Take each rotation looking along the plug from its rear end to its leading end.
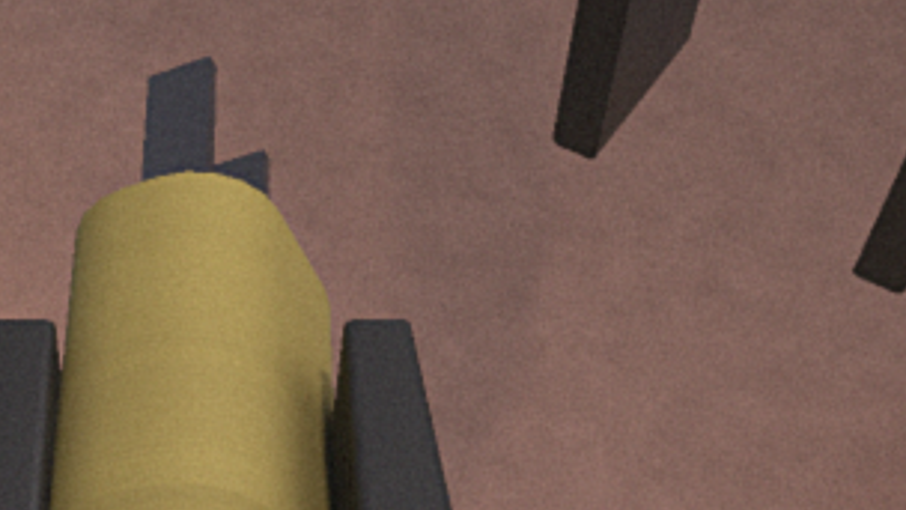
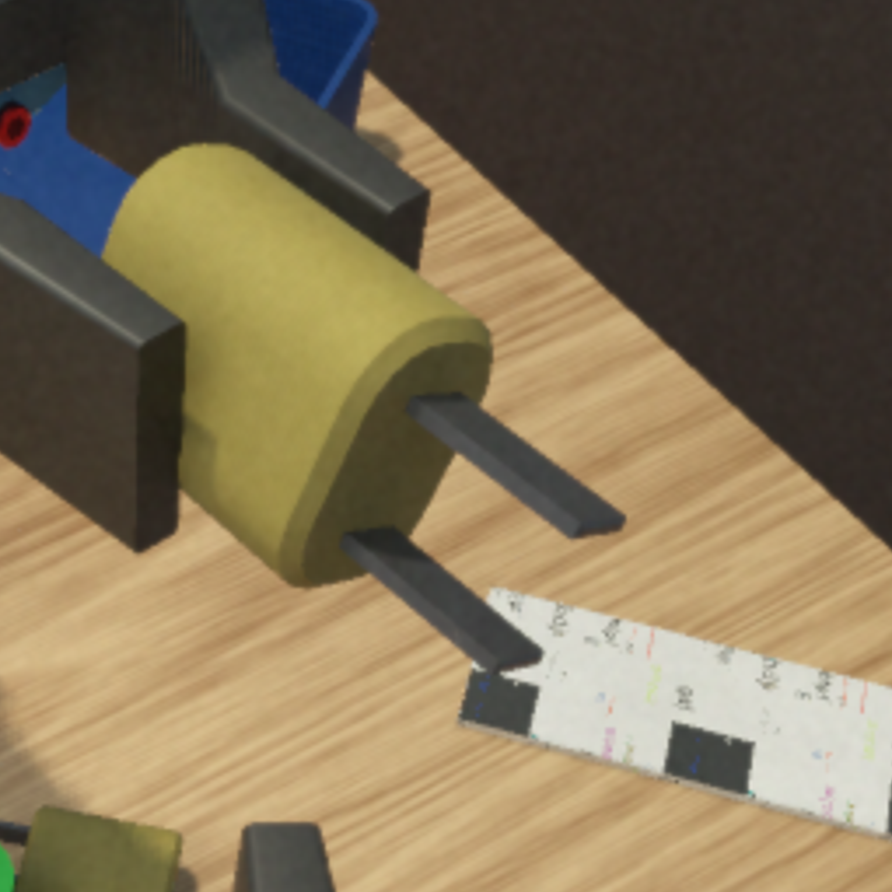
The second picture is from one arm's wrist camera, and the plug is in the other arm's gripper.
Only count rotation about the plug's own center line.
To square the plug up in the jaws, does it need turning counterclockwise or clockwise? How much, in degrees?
25° clockwise

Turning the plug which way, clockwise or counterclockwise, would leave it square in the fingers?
Clockwise
